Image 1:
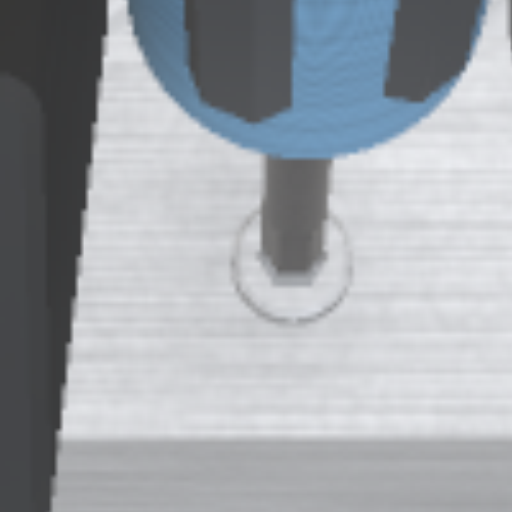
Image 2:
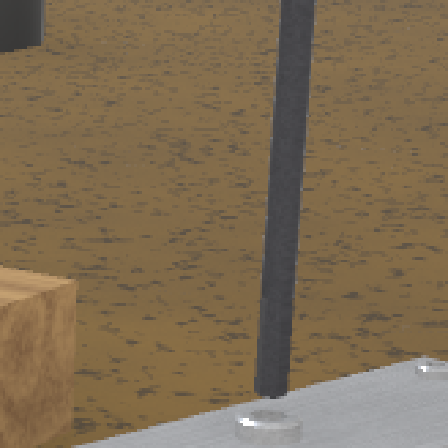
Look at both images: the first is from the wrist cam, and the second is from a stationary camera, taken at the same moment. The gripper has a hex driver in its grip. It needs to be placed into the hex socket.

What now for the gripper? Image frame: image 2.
It's lined up and straight, so slide it straight in.

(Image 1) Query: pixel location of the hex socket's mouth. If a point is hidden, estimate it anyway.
(292, 255)

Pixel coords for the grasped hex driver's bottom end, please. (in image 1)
(292, 247)

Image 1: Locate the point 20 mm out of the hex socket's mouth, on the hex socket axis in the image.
(297, 166)

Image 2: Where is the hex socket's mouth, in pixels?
(269, 415)

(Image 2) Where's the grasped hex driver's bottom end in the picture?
(270, 394)

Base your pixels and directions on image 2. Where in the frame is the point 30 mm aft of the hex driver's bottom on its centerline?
(292, 88)

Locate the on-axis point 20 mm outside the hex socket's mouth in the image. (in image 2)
(282, 214)

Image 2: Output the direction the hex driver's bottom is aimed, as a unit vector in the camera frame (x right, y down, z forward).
[-0.03, 0.95, 0.32]

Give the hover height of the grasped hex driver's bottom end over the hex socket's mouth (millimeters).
2 mm

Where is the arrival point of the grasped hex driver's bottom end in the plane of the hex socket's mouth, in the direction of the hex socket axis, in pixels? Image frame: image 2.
(269, 415)

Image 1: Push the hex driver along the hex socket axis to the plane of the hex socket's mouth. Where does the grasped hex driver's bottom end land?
(292, 256)

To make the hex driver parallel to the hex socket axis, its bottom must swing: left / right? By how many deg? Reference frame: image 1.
0°
